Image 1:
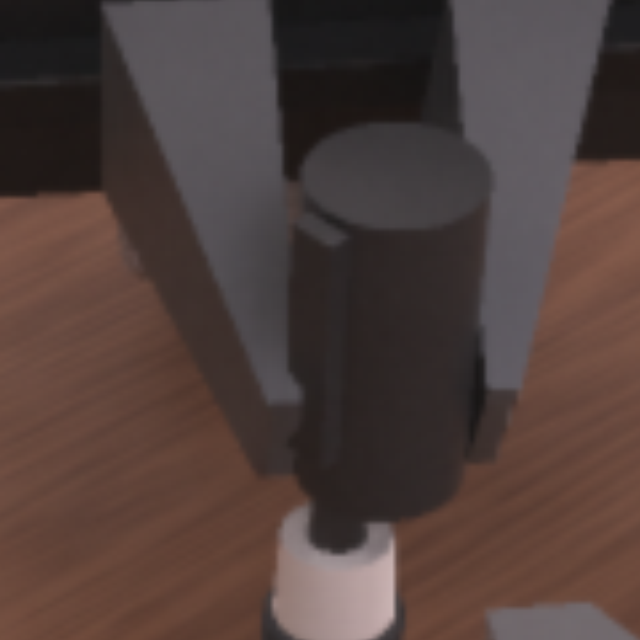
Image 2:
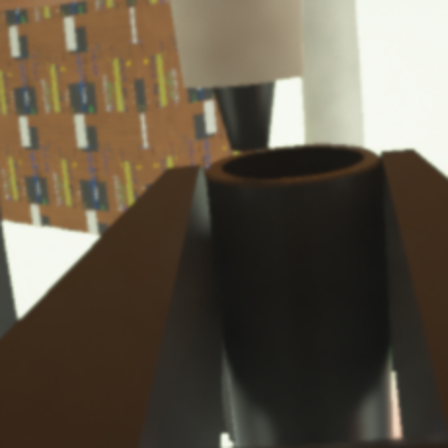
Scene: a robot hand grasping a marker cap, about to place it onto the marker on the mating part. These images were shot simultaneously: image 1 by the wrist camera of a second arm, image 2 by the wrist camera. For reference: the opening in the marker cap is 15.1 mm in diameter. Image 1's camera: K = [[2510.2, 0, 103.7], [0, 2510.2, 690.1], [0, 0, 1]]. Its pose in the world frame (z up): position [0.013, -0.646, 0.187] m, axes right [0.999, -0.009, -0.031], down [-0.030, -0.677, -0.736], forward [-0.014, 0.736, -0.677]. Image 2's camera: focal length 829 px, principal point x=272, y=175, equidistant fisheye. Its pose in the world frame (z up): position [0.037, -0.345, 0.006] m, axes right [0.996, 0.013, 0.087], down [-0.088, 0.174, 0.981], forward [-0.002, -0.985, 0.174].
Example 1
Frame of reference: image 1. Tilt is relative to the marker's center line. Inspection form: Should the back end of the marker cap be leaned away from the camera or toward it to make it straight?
The back end should be leaned 3° away from the camera.

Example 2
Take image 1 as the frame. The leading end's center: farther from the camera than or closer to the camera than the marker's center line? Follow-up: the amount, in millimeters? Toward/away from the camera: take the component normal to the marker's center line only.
0.9 mm farther
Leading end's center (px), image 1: x=378, y=467
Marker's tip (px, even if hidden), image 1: x=338, y=483
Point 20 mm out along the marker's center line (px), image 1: x=345, y=329
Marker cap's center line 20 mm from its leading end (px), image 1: x=388, y=318
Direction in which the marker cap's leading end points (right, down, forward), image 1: [0.03, 0.70, 0.71]
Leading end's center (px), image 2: x=292, y=161
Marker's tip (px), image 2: x=250, y=148
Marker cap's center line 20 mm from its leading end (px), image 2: x=306, y=337
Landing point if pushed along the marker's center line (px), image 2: x=291, y=145
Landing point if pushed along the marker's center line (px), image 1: x=378, y=479
